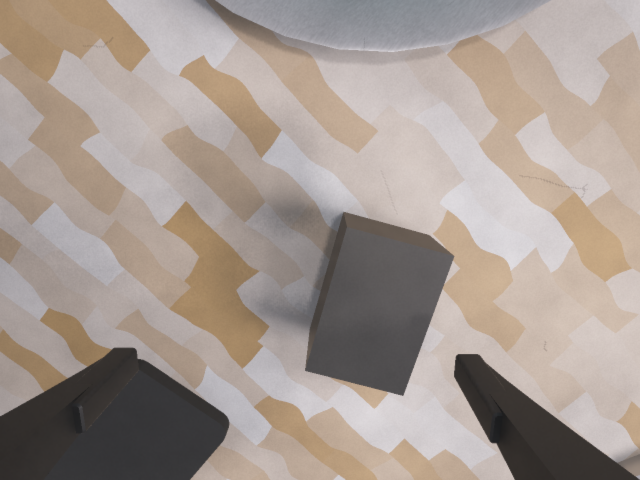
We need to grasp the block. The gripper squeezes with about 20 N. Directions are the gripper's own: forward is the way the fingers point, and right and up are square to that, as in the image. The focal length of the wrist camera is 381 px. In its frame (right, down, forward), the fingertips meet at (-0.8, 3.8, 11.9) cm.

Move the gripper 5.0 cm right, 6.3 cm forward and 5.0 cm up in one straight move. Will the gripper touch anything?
No.

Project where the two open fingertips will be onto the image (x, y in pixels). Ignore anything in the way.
(307, 183) and (532, 185)
